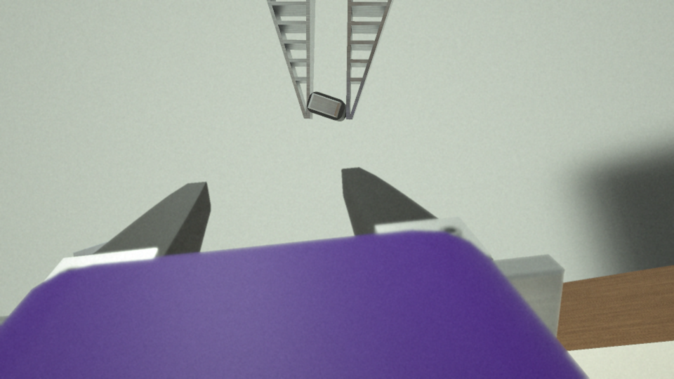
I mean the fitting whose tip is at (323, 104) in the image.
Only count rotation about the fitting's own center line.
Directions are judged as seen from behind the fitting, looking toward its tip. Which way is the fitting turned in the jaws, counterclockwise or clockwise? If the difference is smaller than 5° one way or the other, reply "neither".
counterclockwise
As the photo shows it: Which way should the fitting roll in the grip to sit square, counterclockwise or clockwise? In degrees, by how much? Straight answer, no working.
18° counterclockwise
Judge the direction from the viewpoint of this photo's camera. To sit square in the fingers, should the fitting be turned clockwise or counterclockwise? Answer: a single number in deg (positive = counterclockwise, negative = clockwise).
+18
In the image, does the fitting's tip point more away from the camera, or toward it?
toward
